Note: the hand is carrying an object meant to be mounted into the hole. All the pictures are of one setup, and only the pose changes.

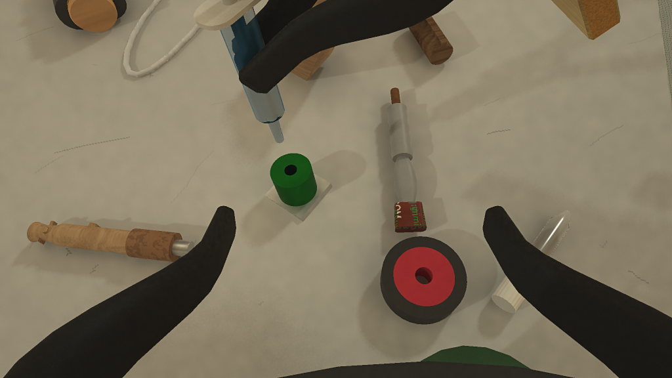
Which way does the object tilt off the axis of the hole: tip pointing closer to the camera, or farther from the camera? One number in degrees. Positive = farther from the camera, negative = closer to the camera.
0.0
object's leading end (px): (279, 139)
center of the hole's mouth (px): (290, 170)
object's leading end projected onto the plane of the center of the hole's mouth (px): (290, 170)

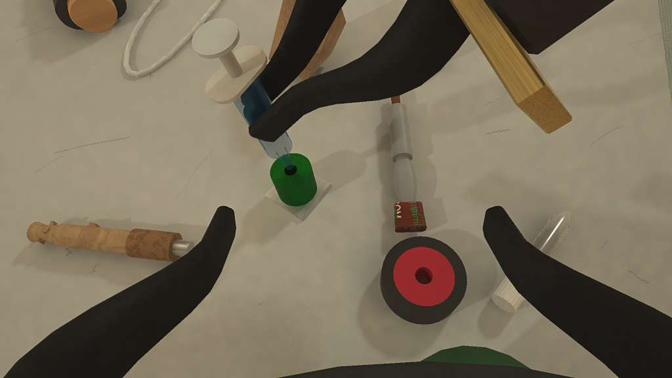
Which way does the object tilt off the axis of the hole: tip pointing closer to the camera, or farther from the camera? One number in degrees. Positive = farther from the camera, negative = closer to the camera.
5.0
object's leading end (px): (290, 166)
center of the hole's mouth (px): (290, 170)
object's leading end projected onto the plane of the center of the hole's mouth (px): (291, 169)

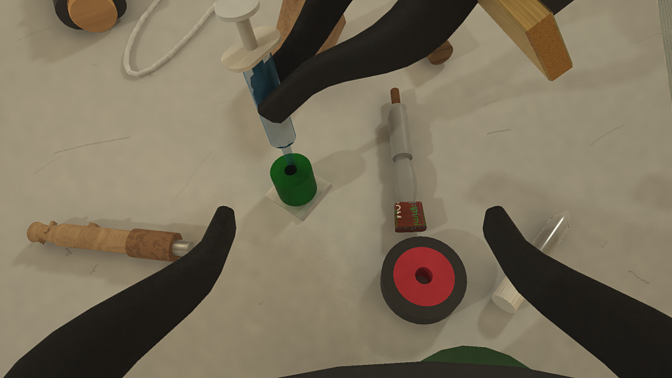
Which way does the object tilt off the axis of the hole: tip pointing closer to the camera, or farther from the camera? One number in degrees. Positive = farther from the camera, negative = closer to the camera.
-2.4
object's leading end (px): (291, 162)
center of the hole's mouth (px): (290, 170)
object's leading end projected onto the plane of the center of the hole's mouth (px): (291, 163)

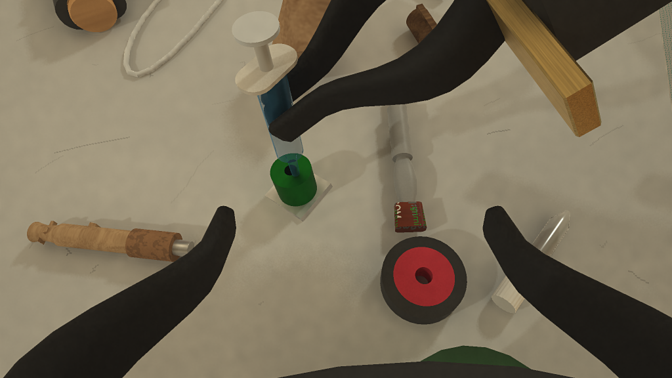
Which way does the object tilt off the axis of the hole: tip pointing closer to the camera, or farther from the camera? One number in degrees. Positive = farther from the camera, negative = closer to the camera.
2.1
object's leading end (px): (295, 173)
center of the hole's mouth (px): (290, 170)
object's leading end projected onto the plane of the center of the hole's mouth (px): (295, 173)

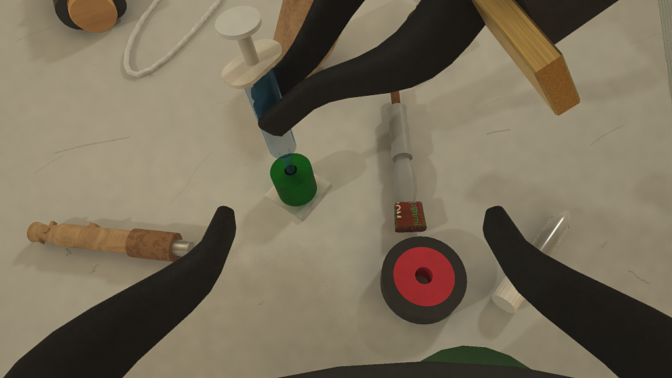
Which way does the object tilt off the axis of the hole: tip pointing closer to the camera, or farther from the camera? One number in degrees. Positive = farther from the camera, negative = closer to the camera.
0.1
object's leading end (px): (290, 170)
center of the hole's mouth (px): (290, 170)
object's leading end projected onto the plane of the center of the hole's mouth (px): (291, 170)

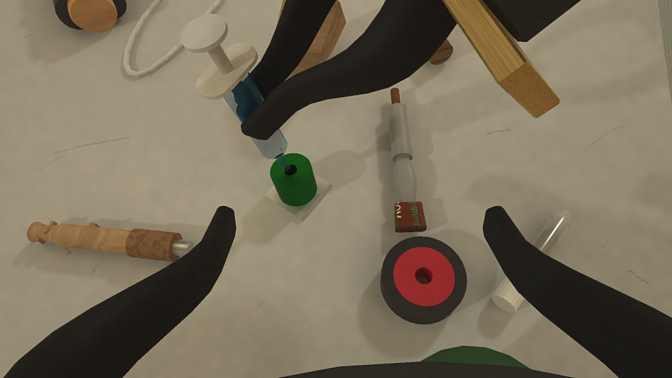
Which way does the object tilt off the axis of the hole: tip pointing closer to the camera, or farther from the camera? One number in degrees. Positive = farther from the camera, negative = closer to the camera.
2.5
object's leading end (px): (286, 167)
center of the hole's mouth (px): (290, 170)
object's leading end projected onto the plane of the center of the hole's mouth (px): (287, 171)

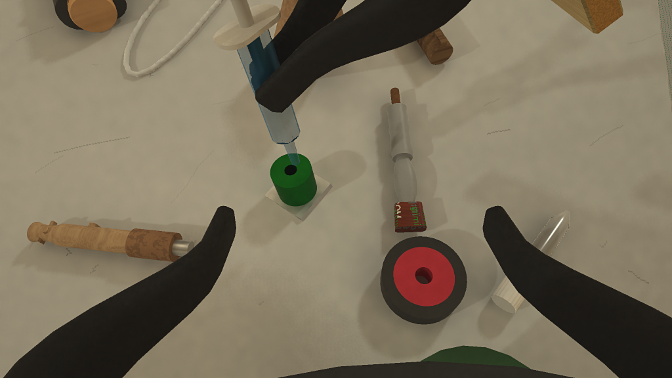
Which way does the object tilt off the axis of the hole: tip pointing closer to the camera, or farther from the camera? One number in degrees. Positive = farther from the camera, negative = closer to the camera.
-6.8
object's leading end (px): (295, 162)
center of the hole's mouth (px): (290, 170)
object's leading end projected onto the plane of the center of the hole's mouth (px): (301, 180)

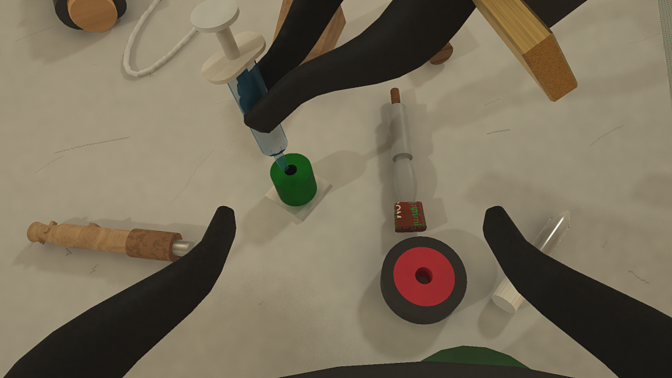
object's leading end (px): (284, 168)
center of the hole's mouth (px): (290, 170)
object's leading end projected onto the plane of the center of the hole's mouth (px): (287, 175)
